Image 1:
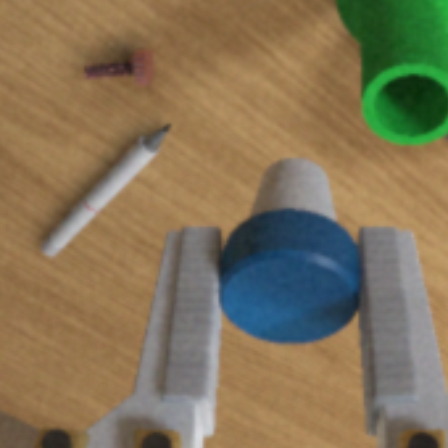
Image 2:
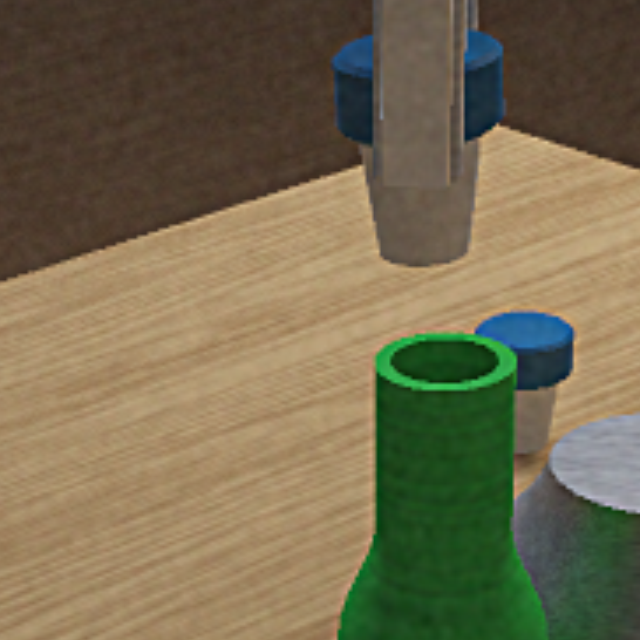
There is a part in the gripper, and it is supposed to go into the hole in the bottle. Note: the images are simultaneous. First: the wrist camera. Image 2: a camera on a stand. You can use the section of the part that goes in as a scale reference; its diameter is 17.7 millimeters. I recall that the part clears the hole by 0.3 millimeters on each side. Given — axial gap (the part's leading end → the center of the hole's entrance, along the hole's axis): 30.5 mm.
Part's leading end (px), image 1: (294, 184)
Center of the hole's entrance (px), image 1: (412, 106)
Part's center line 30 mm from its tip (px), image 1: (289, 296)
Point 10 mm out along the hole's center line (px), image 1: (415, 132)
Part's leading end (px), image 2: (424, 250)
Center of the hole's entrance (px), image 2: (444, 360)
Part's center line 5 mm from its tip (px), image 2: (423, 220)
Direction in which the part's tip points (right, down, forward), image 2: [0.12, 0.89, 0.44]
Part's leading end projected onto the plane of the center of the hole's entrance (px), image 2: (423, 428)
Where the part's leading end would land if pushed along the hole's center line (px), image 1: (301, 95)
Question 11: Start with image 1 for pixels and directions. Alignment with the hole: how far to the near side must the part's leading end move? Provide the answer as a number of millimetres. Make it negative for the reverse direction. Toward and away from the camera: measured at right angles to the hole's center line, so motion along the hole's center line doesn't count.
-3.6
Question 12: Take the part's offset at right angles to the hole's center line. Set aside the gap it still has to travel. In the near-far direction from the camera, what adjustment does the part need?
Move it farther from the camera.
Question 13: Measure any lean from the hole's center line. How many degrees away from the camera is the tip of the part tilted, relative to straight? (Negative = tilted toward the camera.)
2°
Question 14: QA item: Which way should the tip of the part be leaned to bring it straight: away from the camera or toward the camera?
The tip should be leaned 2° toward the camera.
